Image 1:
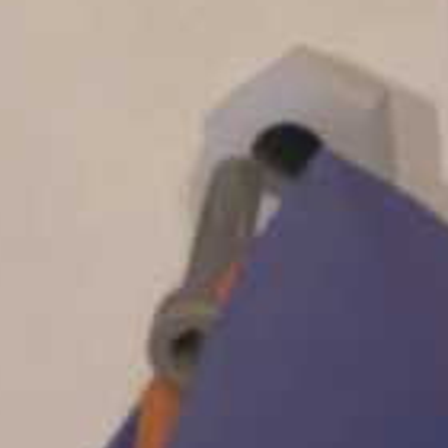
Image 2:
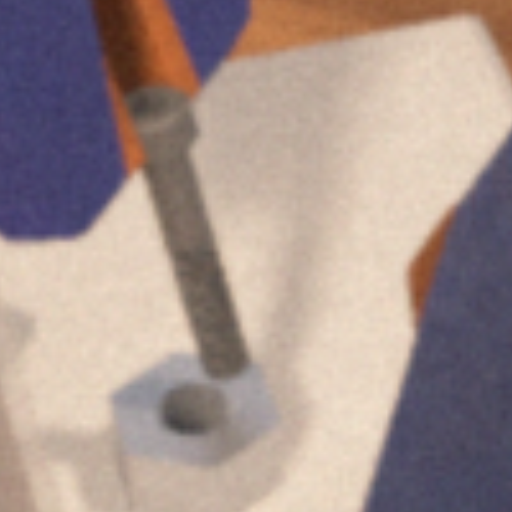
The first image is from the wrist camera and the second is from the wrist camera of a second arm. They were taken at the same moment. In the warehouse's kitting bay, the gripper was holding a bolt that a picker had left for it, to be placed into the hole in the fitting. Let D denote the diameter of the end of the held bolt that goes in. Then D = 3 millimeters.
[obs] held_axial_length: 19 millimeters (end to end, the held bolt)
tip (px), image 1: (237, 179)
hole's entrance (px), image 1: (289, 162)
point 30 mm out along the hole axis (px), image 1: (107, 369)
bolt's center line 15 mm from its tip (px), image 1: (206, 312)
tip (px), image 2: (227, 367)
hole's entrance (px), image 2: (194, 409)
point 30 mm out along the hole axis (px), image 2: (163, 5)
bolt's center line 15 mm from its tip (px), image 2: (165, 160)
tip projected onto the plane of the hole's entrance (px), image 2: (230, 400)
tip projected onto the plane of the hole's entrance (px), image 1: (251, 165)

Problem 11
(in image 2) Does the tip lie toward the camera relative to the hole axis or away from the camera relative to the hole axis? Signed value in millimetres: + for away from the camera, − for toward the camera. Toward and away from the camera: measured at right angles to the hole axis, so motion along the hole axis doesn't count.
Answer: 1

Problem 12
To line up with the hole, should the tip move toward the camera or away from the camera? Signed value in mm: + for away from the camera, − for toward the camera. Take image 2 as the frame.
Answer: -1

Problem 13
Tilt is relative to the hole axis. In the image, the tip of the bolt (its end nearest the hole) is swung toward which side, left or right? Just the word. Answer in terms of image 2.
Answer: right

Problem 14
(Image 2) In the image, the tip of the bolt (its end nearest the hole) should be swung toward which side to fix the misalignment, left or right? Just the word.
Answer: left

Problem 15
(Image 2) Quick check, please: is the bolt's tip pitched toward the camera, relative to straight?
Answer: Yes
